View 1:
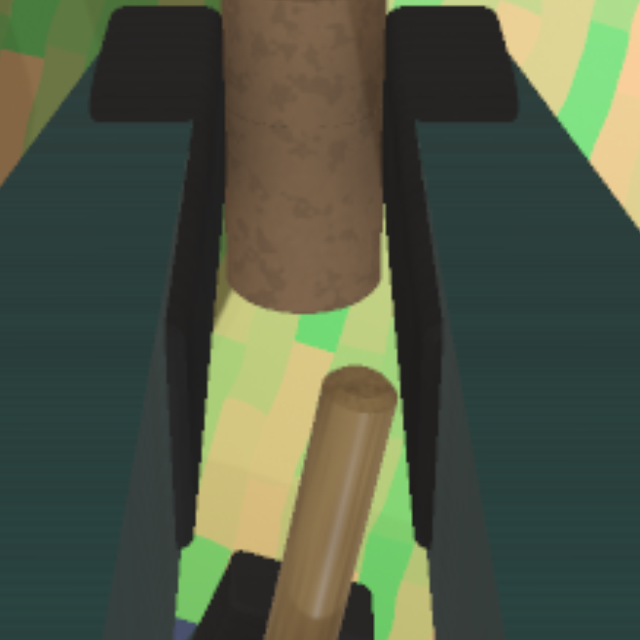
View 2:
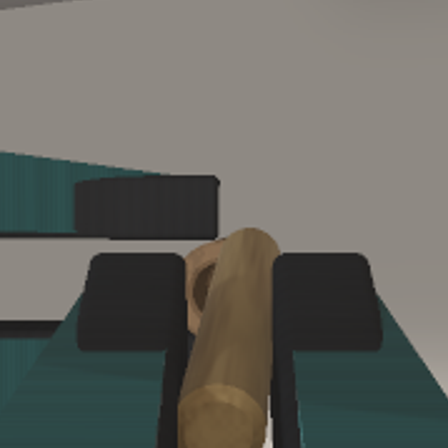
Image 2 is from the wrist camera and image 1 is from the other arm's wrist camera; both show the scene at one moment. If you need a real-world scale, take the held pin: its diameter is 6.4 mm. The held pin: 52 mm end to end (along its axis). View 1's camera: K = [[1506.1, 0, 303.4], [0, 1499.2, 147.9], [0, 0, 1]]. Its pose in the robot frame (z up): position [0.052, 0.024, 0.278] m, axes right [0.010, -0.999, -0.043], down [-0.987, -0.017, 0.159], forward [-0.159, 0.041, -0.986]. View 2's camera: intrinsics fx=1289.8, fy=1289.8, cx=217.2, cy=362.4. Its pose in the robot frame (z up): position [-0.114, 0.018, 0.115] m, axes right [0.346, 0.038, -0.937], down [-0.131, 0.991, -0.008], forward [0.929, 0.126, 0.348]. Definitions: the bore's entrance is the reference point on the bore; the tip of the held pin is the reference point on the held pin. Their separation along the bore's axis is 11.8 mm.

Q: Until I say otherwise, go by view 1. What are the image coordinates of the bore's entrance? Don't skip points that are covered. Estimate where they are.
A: (303, 278)
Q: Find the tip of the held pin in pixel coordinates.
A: (362, 381)
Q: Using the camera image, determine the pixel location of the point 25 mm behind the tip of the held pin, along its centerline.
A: (307, 610)
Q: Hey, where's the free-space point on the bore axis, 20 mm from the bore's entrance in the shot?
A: (303, 495)
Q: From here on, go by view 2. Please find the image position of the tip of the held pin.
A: (250, 255)
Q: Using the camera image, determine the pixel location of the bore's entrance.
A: (221, 292)
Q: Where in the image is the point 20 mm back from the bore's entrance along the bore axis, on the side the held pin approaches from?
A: (199, 307)
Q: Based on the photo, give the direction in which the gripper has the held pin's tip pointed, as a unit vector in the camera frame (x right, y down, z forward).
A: [0.06, -0.31, 0.95]
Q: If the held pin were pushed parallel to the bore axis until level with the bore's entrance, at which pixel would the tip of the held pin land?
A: (259, 250)
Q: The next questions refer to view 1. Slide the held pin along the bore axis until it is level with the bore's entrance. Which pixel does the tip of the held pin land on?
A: (364, 253)
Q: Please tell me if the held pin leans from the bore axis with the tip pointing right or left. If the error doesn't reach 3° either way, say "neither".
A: right
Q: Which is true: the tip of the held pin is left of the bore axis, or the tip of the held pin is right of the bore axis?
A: right
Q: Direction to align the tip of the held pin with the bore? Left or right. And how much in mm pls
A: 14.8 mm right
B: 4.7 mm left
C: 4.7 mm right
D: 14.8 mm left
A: B
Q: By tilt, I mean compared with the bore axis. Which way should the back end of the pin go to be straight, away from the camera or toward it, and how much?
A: Toward the camera, 3 degrees.
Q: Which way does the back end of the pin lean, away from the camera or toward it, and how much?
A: Away from the camera, 3 degrees.
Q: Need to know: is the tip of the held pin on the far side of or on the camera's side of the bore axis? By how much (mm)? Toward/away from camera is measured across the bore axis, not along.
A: far side, 4.4 mm
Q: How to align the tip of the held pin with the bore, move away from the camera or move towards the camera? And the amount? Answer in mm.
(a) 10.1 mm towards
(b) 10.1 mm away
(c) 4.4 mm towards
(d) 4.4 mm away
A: c
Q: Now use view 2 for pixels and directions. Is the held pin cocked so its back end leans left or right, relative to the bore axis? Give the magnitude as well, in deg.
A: right, 3°
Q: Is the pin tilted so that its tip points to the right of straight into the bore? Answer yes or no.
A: no
